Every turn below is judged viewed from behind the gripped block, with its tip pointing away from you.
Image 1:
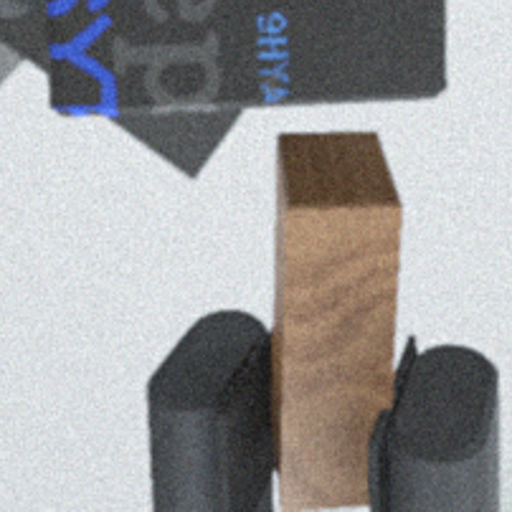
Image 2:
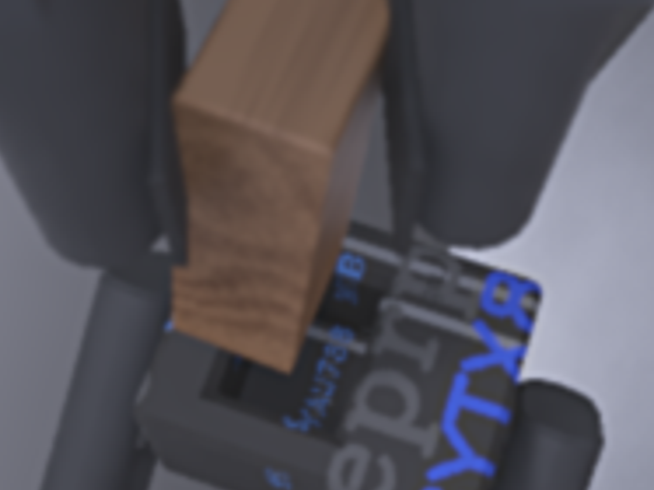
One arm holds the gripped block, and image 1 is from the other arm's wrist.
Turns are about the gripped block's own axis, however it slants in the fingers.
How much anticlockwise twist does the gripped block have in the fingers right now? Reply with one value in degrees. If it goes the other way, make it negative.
-23

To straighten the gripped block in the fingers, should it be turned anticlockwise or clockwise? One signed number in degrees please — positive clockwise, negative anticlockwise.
-23
